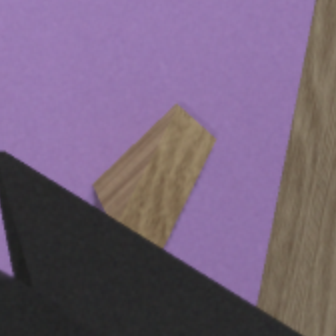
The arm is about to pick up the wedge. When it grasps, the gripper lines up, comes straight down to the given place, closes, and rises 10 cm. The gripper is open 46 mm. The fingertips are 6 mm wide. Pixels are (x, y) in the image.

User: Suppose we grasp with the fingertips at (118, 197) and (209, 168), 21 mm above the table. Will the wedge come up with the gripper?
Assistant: No.
